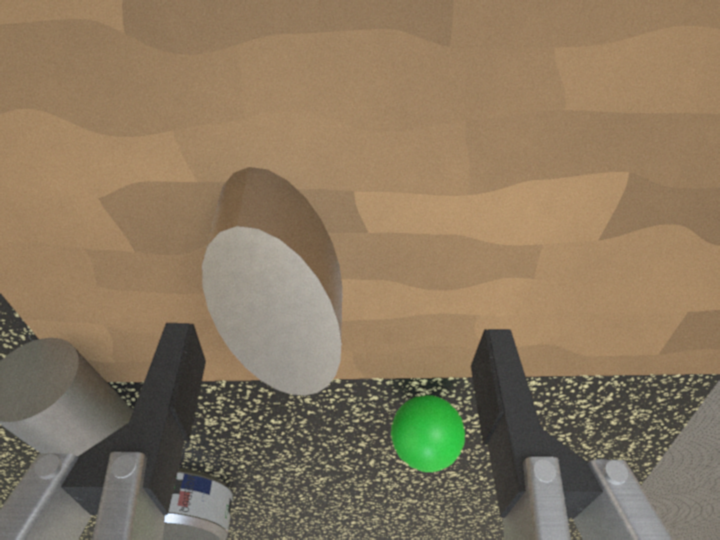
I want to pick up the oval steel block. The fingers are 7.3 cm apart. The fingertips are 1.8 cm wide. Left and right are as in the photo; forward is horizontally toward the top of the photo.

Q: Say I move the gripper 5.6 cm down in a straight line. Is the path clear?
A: No.
